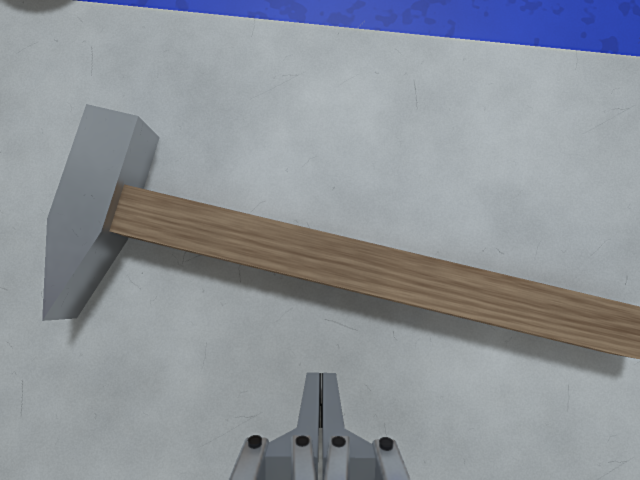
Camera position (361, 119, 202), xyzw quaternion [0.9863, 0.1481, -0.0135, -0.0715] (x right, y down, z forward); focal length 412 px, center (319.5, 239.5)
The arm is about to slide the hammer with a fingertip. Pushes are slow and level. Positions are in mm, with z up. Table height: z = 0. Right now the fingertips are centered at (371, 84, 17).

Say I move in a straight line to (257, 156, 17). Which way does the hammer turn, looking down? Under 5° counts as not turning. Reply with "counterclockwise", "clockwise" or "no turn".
counterclockwise
